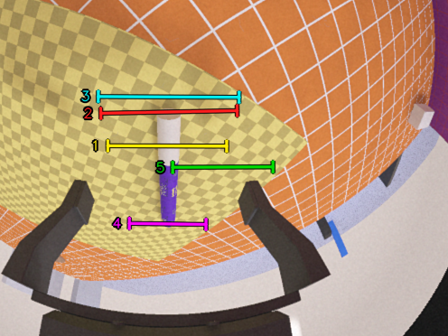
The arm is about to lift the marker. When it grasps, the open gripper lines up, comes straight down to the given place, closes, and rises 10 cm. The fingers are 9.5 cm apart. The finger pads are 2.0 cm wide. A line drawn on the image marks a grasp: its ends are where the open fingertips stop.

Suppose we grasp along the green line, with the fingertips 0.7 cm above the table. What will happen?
A finger hits the marker on the way in.
